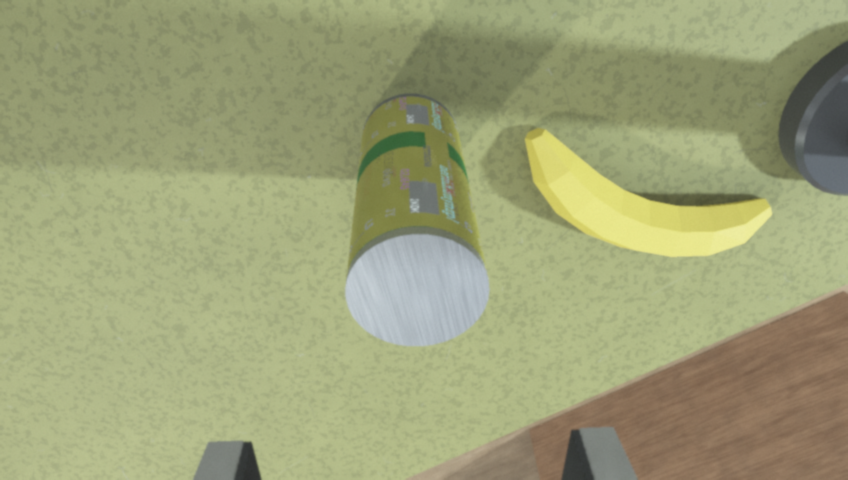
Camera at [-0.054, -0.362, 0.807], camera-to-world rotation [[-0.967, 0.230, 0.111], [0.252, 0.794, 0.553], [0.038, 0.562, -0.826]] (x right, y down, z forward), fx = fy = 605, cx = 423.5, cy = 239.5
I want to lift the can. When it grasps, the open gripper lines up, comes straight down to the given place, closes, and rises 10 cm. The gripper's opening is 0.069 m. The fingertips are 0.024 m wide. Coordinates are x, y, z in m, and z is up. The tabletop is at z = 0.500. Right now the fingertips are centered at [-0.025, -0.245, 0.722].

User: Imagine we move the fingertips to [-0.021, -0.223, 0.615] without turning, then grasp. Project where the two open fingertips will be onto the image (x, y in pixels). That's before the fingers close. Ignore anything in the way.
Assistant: [324, 267] and [499, 262]

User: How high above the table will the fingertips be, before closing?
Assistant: 0.115 m

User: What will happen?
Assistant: It's held firmly, and lifts cleanly.

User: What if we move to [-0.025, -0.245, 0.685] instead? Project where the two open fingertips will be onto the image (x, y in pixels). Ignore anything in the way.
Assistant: [285, 356] and [533, 347]
